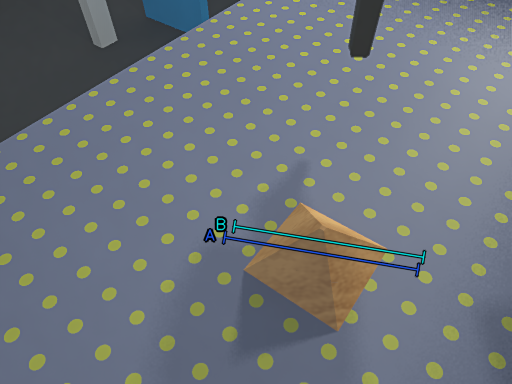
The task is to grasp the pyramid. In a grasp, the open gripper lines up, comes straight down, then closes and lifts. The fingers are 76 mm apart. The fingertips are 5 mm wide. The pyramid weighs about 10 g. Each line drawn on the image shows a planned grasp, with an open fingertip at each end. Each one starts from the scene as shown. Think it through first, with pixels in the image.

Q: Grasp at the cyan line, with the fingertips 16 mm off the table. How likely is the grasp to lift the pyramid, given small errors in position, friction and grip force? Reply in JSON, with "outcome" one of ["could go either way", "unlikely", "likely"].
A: Open fingertips: [234, 226] and [423, 257]
Way in: clear.
The fingers overlap it by 8 mm from their tips.
They meet a corner or a slope.
That's too steep for friction to hold.
Answer: {"outcome": "unlikely"}

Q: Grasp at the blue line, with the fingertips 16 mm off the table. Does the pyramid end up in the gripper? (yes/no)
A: Open fingertips: [224, 237] and [417, 269]
Way in: clear.
The fingers overlap it by 5 mm from their tips.
They meet a corner or a slope.
That's too steep for friction to hold.
Answer: no
